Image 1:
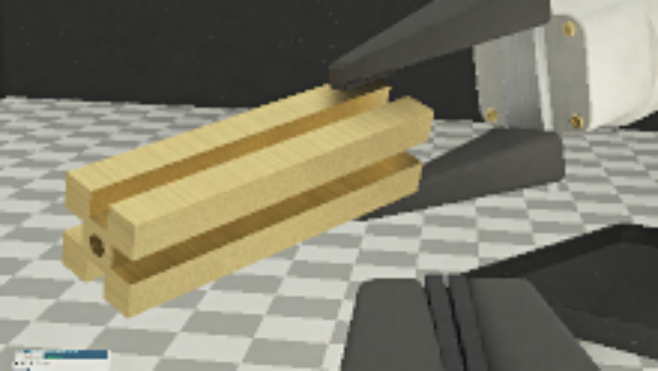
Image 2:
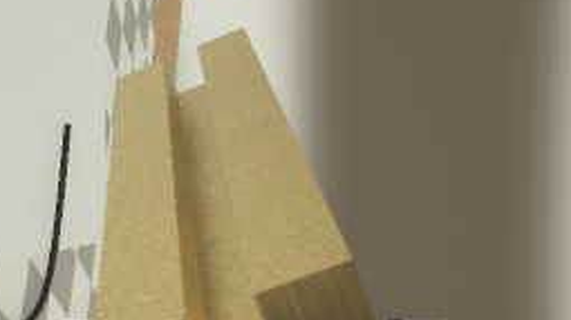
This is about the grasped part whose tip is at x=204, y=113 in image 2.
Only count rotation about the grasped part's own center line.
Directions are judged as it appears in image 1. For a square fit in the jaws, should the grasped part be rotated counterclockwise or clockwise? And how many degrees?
Counterclockwise, 23 degrees
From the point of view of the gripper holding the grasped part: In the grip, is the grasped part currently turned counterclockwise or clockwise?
Counterclockwise
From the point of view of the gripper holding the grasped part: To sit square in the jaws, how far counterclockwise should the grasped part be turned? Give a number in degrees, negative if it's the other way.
-23
